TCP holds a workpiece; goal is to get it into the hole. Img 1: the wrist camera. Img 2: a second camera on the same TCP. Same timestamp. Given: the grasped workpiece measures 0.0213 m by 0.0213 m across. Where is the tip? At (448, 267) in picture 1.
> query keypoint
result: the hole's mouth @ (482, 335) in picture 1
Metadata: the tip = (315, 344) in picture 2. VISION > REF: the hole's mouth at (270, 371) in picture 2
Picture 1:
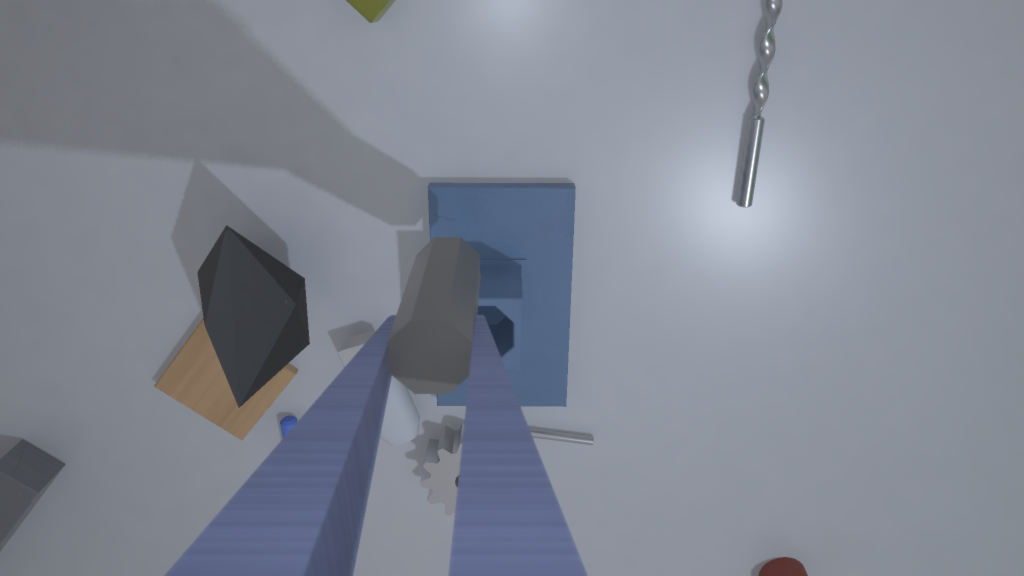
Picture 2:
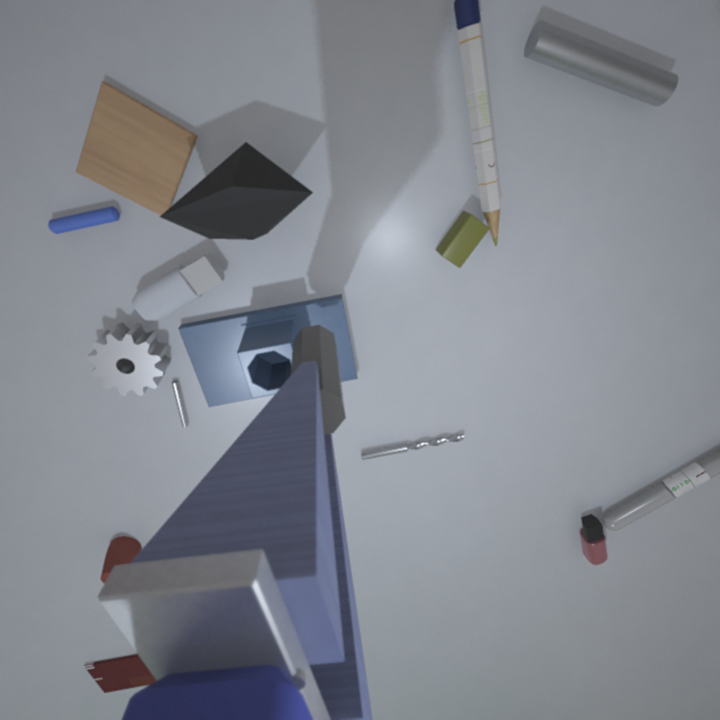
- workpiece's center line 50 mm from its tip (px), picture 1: (435, 334)
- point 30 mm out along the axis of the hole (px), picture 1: (478, 379)
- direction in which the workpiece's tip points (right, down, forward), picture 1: [0.00, -0.38, 0.92]
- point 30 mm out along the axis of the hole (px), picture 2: (265, 401)
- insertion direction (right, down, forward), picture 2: [-0.10, -0.45, 0.89]
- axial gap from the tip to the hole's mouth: 1.2 mm
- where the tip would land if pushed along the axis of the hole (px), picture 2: (315, 343)
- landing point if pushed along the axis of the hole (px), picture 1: (448, 265)

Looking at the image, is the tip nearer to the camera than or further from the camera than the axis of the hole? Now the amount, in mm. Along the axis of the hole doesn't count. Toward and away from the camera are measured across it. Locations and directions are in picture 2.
nearer, 18.3 mm

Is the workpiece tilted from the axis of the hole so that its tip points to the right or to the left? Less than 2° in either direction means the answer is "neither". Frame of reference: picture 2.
neither
